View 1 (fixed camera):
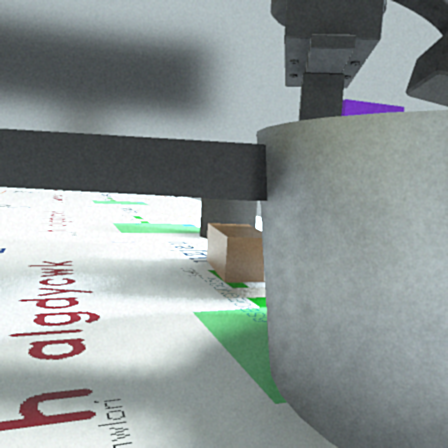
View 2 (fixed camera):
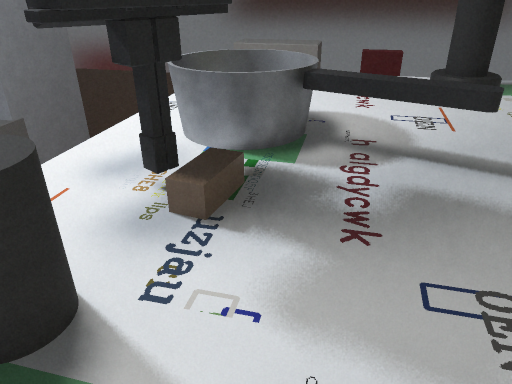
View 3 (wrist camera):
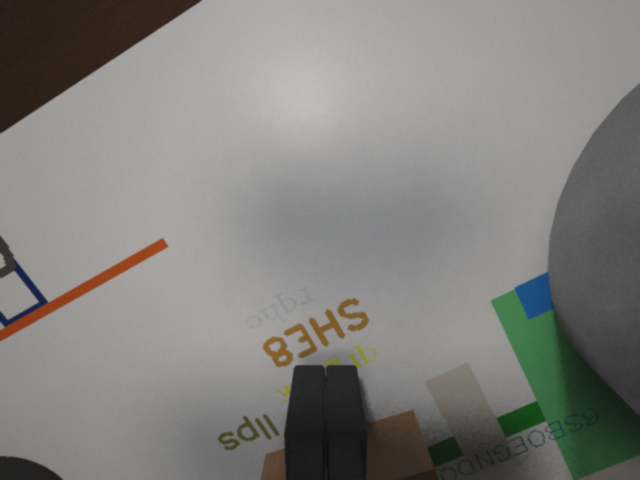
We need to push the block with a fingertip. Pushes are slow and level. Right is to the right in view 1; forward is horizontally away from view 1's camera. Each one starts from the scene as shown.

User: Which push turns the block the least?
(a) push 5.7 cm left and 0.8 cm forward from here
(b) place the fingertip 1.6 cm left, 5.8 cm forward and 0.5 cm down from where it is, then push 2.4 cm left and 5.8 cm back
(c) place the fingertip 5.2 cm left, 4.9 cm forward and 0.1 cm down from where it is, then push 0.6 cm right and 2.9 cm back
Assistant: (c)
